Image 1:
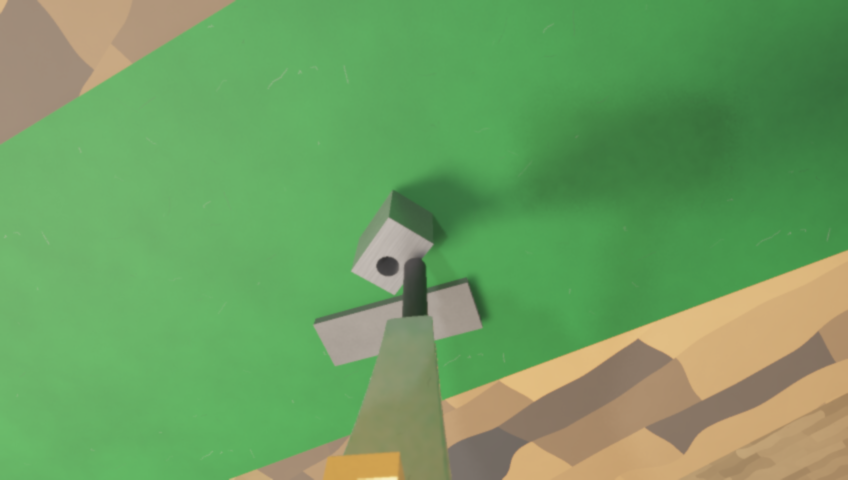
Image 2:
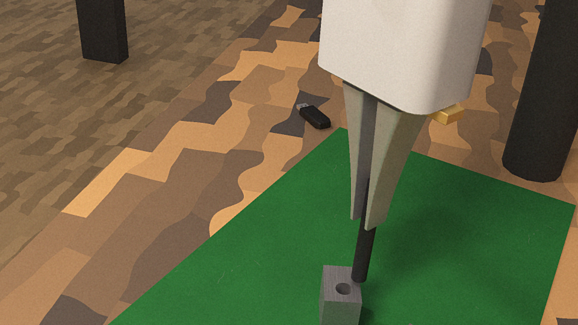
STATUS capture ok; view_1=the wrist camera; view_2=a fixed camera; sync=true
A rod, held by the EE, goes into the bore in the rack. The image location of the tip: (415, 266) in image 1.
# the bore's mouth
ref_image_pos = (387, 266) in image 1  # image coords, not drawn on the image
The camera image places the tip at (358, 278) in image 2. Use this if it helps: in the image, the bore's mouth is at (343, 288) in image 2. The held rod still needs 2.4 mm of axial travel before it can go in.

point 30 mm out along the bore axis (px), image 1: (383, 304)
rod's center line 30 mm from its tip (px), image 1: (415, 304)
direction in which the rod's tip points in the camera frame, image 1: [-0.02, -0.46, 0.89]
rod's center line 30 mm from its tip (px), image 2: (365, 242)
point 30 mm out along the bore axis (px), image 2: (349, 253)
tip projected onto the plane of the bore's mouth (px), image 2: (358, 281)
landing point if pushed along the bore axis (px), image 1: (415, 264)
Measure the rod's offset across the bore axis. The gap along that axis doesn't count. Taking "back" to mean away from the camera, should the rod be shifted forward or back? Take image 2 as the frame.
forward
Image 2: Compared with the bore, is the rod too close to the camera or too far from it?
Too far
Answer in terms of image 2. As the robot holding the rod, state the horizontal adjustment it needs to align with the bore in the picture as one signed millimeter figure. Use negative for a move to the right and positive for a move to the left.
+8 mm
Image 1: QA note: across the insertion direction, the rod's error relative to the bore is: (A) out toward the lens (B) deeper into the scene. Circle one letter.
A
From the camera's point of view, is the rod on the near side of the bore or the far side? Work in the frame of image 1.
The near side.
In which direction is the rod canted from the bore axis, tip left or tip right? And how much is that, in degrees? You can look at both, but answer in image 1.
left, 1°
